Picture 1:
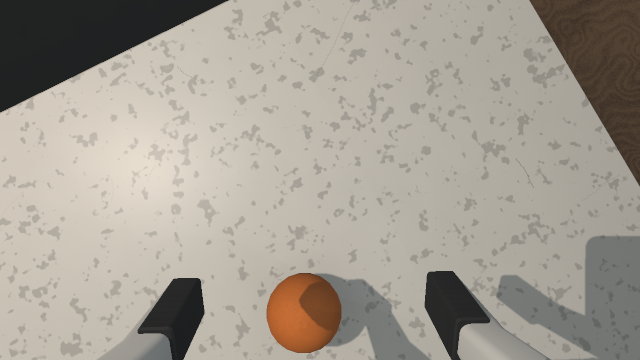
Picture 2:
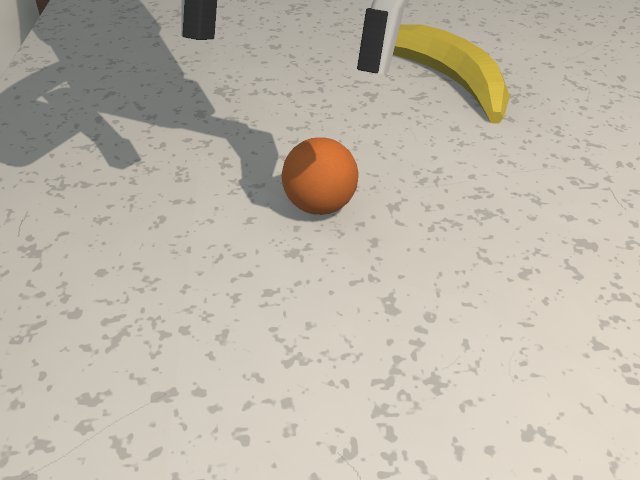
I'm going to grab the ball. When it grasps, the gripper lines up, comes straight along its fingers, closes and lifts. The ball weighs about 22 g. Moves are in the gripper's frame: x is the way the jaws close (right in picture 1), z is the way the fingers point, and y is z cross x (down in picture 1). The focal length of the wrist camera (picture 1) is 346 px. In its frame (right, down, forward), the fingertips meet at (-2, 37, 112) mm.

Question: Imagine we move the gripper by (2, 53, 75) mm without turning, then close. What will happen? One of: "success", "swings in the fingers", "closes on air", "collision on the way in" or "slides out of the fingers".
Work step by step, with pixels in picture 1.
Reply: Open fingertips: (255, 298) and (380, 294)
Their height above the table: 13 mm
Way in: clear.
The fingers overlap it by 30 mm from their tips.
Width at the pads: 40 mm
Once gripped, the pads press on it head-on.
Weight: about 22 g
Center of mass: (304, 311)
The pads can hold that.
Answer: success

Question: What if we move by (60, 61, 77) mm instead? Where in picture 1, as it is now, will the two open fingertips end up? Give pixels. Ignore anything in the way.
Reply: (355, 305) and (477, 301)

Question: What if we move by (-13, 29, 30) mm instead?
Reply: (200, 313) and (367, 308)
